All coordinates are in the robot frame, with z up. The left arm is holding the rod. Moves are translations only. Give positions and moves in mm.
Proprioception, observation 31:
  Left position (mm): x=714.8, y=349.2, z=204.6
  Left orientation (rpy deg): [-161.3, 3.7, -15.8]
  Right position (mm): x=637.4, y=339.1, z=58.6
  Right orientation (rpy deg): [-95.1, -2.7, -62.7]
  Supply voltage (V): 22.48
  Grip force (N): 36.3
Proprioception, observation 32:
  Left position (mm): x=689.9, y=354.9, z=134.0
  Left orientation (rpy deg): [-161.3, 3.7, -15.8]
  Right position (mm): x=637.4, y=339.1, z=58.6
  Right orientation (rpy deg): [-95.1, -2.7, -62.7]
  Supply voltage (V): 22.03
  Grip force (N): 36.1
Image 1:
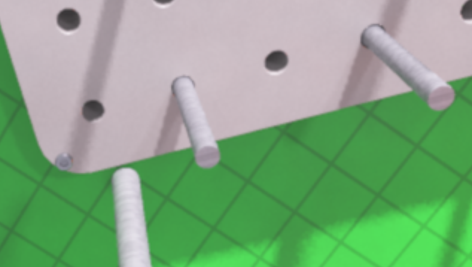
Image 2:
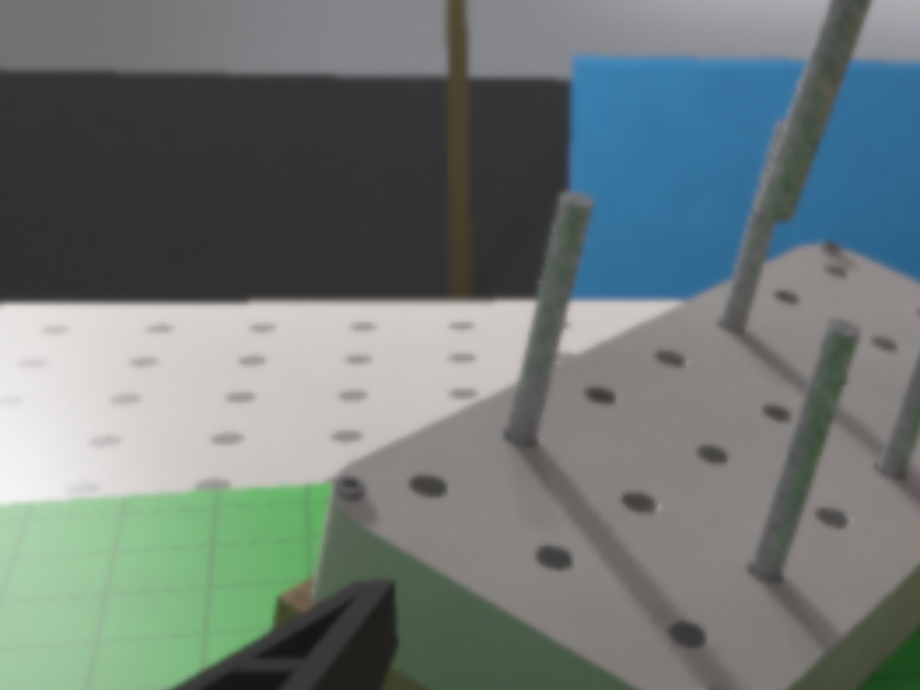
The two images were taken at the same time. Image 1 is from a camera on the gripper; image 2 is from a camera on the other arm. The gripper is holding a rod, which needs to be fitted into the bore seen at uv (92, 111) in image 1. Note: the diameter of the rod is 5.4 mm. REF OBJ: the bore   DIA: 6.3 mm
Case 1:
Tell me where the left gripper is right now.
x=689.9, y=354.9, z=134.0

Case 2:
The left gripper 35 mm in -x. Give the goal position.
x=654.9, y=354.9, z=134.0

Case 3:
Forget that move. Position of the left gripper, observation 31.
x=714.8, y=349.2, z=204.6
